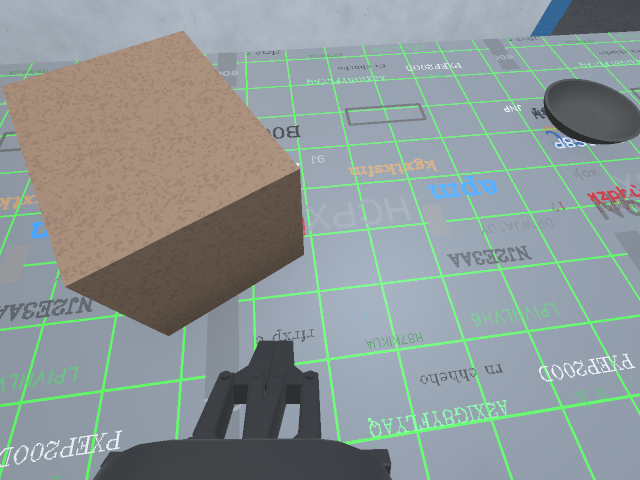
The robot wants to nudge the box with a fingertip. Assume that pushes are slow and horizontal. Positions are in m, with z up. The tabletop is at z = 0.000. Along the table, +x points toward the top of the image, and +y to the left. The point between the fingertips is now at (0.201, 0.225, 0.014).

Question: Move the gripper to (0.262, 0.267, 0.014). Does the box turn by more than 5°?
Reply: No
